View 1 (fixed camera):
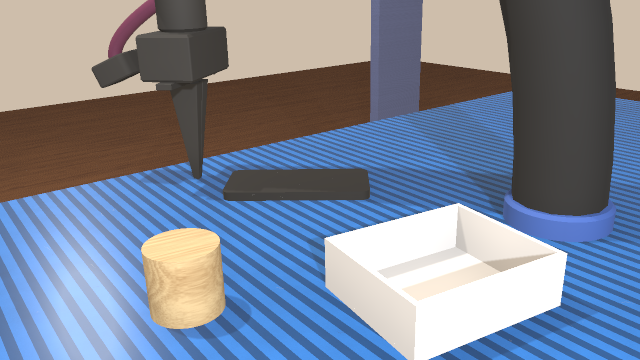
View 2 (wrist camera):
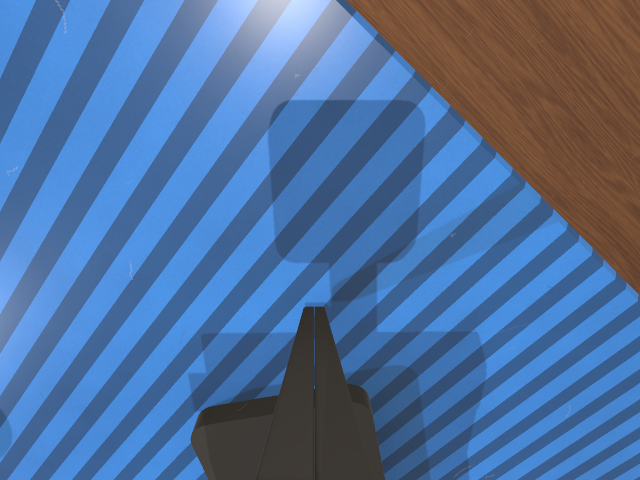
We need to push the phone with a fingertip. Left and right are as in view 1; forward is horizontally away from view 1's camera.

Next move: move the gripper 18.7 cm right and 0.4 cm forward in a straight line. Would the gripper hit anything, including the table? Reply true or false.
true
